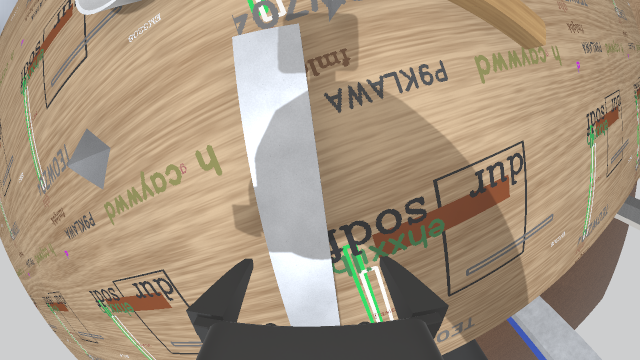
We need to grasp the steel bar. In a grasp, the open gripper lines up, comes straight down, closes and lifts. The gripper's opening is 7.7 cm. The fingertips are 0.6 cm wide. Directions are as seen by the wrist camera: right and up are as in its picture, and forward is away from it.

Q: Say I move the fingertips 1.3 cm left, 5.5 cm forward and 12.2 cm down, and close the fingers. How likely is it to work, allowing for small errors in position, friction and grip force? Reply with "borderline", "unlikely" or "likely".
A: unlikely
